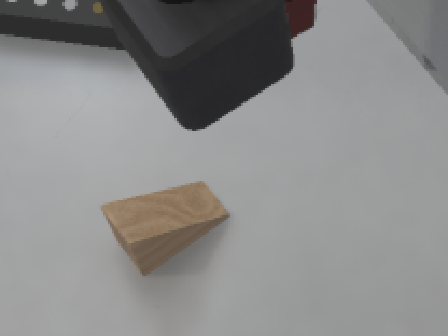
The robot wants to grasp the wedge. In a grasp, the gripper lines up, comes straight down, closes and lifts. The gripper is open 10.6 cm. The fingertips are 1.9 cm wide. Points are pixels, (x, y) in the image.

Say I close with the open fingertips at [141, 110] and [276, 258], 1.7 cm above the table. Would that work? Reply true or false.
false
